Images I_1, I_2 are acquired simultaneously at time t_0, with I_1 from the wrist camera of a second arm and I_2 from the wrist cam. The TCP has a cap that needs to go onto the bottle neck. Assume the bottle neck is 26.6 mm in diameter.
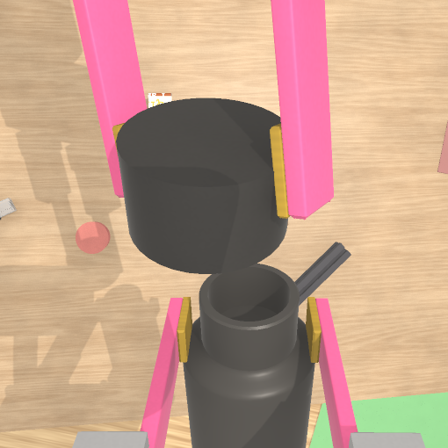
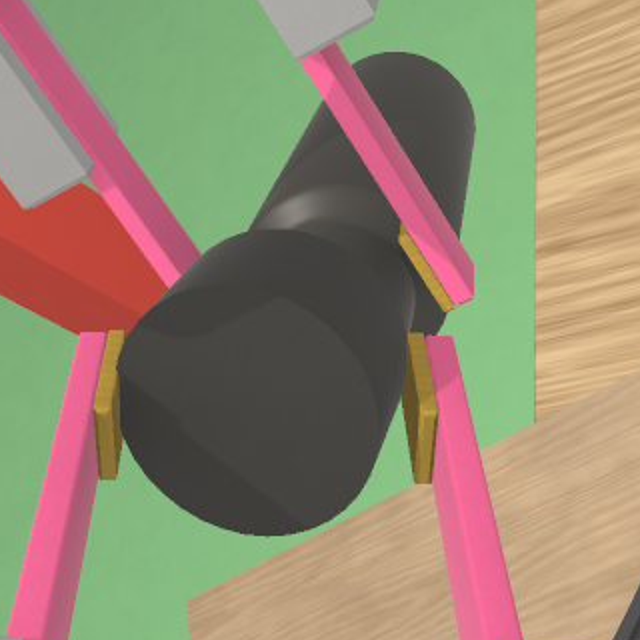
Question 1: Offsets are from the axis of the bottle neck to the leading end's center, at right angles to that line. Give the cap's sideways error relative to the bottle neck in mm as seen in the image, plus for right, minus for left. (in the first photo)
-9.0 mm
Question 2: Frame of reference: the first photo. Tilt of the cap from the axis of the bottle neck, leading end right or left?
left
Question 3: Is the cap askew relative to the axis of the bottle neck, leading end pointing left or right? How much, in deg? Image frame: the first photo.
left, 2°
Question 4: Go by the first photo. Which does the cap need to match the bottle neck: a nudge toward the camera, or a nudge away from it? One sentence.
It needs a nudge away from the camera.
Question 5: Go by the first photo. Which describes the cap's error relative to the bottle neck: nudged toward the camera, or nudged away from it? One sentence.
It's nudged toward the camera.
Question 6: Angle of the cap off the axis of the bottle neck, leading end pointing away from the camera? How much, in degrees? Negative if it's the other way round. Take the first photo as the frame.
5
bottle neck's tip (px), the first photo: (249, 292)
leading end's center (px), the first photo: (208, 220)
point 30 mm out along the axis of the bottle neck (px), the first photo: (249, 193)
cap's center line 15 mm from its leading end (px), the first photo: (207, 157)
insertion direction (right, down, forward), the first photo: [0.00, 0.82, 0.57]
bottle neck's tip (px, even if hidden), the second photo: (323, 336)
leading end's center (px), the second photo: (287, 344)
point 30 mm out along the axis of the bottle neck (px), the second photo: (287, 440)
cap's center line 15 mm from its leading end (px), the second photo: (253, 396)
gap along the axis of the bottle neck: 31.2 mm
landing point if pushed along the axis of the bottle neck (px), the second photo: (326, 247)
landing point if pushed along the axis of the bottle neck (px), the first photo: (214, 328)
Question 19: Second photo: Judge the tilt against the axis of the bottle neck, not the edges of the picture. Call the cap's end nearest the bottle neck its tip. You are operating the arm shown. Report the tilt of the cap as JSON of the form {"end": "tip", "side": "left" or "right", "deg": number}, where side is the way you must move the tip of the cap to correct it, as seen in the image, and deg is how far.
{"end": "tip", "side": "left", "deg": 5}
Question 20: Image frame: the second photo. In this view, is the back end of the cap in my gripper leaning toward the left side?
Yes
